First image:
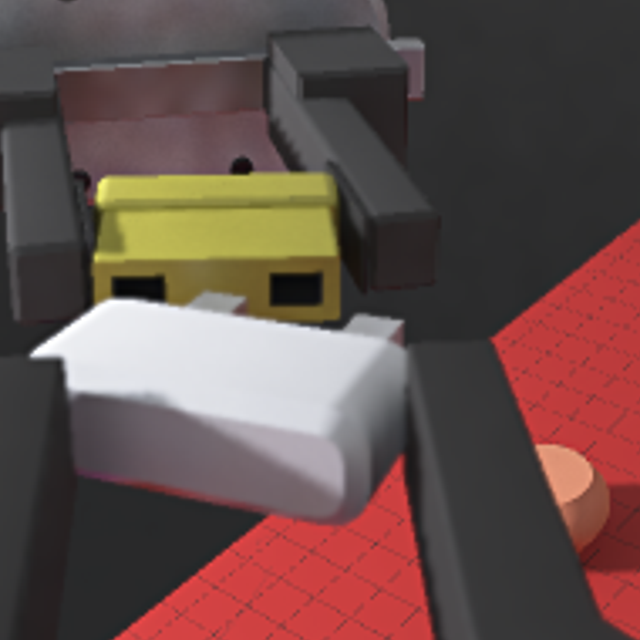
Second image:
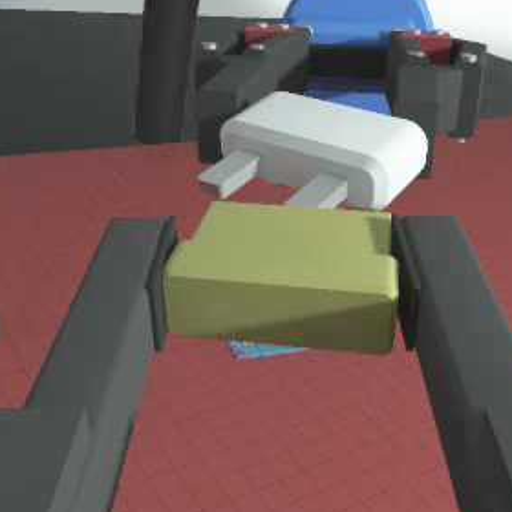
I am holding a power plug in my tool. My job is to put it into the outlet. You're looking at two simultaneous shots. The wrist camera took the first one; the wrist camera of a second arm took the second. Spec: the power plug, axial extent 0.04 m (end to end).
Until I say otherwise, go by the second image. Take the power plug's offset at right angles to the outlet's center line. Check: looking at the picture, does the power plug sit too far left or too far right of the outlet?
Too far left
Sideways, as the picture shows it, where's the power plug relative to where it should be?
Too far left
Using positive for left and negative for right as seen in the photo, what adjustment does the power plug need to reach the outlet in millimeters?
-11.0 mm
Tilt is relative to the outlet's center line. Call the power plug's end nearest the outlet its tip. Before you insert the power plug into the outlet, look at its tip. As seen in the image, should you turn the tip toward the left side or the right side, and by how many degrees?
The right side, 21 degrees
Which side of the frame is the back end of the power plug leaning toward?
Right
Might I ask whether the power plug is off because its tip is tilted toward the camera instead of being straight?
No
